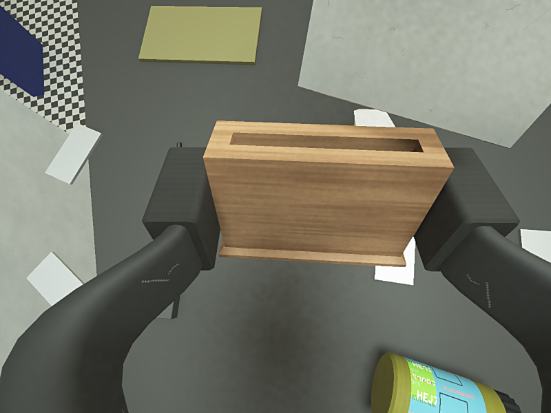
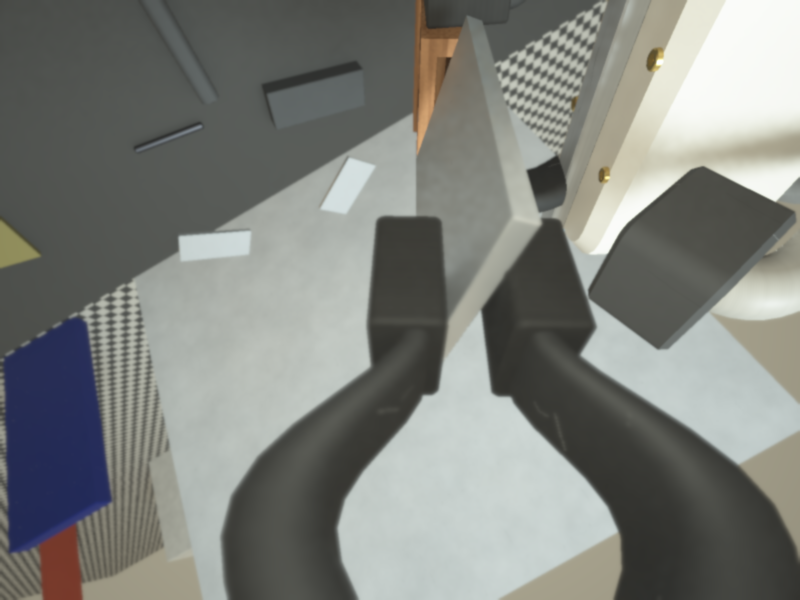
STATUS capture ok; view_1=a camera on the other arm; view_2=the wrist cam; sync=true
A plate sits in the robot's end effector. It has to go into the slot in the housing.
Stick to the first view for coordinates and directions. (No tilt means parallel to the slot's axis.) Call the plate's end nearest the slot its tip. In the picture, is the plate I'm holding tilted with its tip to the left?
Yes

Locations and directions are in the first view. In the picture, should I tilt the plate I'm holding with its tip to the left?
No

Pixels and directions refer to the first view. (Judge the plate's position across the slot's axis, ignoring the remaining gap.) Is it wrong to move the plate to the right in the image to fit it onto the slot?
Yes

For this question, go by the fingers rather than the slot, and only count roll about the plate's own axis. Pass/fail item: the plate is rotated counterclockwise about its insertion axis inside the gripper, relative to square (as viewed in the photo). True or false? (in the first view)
False

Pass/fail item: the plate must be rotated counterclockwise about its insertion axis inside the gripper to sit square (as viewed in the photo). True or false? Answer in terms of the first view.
True

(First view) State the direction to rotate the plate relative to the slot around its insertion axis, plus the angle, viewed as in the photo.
counterclockwise, 16°
